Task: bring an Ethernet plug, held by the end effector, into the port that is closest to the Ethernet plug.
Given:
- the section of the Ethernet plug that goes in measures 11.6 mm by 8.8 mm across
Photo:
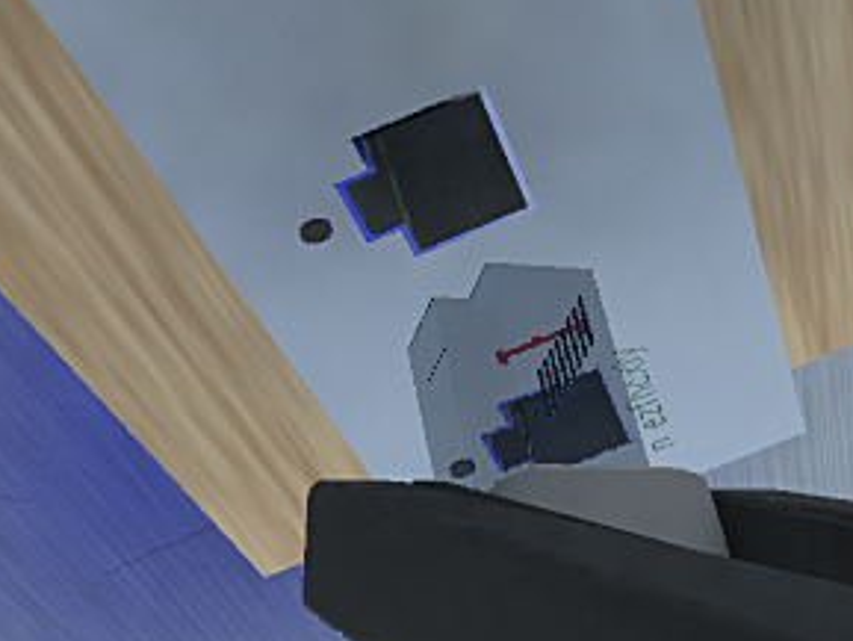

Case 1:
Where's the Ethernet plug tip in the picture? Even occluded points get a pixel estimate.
x=506, y=325

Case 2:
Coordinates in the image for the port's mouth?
x=447, y=174

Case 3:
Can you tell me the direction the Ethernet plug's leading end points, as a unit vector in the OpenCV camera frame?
[-0.18, -0.77, 0.61]

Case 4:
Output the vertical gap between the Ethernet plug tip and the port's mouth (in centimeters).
0.91

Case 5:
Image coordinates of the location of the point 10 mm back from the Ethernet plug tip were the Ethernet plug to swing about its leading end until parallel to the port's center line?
x=557, y=465

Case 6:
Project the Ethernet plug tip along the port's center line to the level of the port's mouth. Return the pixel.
x=463, y=209

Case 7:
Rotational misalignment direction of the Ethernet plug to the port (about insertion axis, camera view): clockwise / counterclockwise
clockwise

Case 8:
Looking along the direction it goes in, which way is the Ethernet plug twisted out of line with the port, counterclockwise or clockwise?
It's twisted 35° clockwise out of line.

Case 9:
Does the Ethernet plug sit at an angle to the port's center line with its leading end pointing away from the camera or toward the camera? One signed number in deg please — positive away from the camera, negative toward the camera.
4

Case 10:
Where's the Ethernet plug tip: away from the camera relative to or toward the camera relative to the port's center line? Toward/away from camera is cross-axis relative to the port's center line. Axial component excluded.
away

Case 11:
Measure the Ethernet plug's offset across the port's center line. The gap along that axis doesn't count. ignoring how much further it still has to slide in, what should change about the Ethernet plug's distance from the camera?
make it closer
